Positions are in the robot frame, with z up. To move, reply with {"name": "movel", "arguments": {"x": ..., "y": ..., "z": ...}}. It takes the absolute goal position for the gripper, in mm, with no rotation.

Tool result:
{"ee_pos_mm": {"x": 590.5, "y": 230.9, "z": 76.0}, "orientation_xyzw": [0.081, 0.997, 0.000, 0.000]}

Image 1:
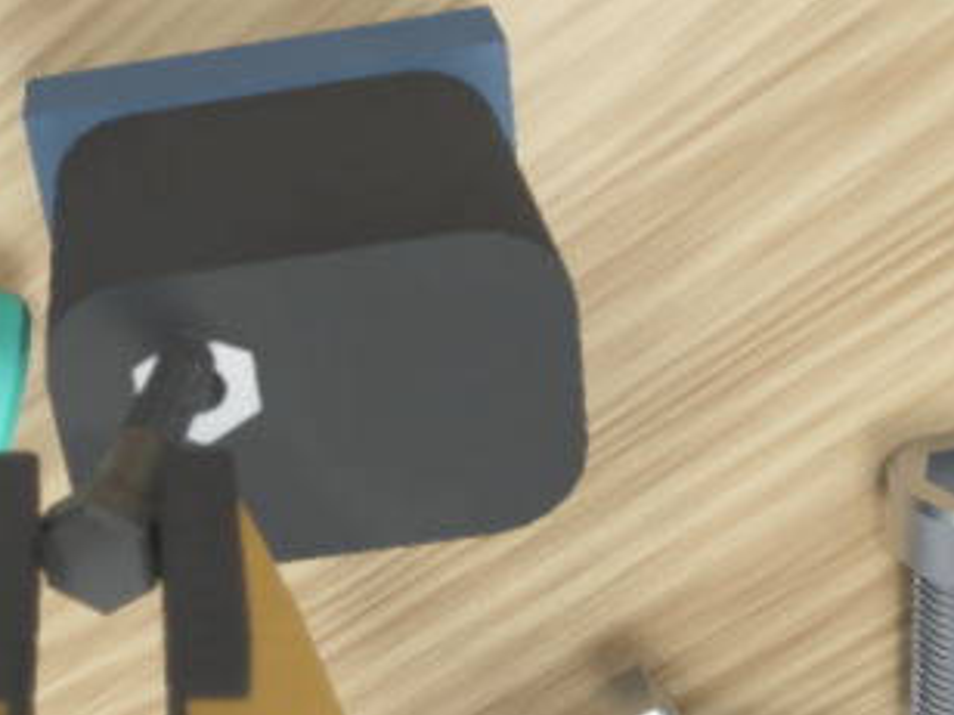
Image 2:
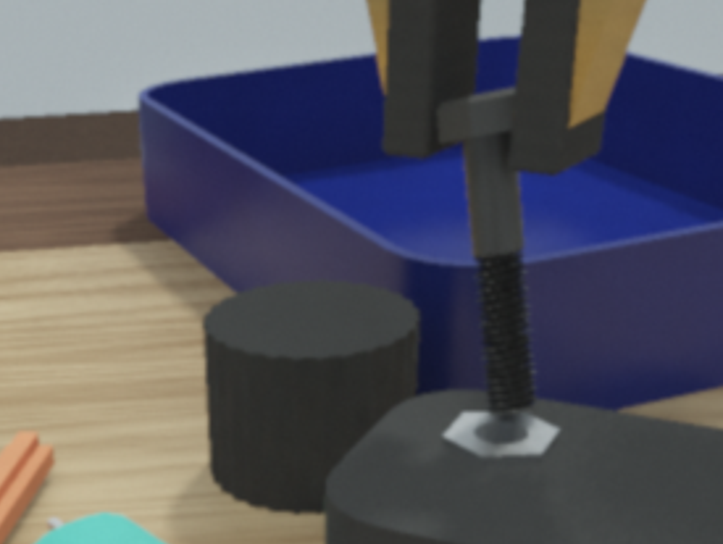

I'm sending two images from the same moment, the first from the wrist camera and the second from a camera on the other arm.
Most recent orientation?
[0.081, 0.997, 0.000, 0.000]
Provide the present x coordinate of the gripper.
590.5 mm
